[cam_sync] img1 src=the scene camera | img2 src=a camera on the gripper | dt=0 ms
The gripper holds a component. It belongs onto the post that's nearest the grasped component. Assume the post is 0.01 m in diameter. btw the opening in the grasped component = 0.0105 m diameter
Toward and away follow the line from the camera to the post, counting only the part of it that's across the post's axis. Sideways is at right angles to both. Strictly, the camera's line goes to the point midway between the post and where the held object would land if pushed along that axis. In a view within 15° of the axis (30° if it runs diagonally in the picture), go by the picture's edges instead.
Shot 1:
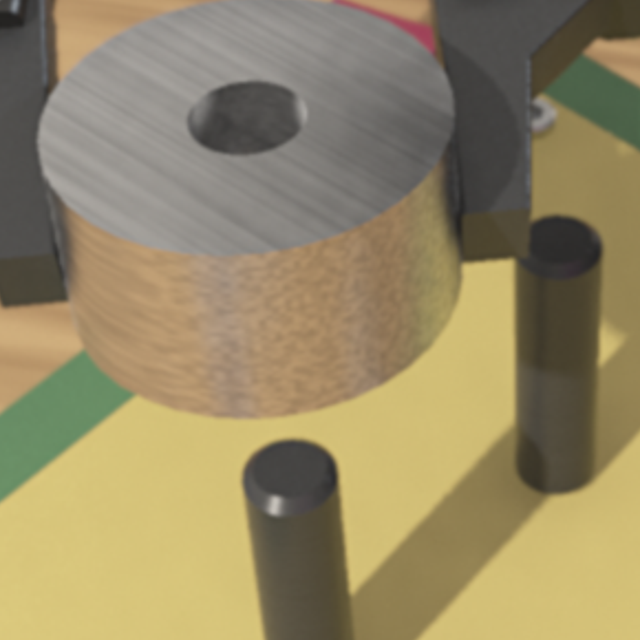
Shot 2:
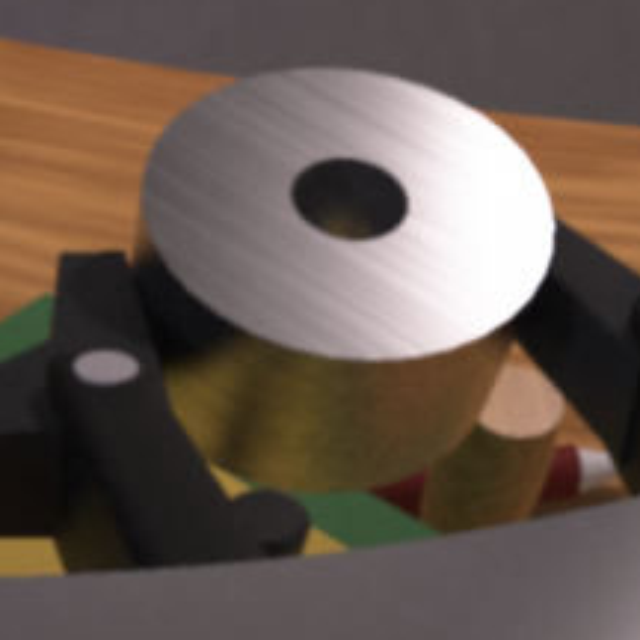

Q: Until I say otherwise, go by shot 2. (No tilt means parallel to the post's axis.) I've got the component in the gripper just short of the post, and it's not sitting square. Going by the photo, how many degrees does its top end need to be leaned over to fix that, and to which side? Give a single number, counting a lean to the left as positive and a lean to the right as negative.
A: 3°
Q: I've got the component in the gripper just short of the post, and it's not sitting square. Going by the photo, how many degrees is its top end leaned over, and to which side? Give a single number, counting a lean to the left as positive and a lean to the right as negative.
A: -3°
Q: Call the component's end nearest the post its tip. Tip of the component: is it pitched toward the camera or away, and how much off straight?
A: Away, 5°
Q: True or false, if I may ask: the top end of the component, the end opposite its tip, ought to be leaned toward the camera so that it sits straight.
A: False
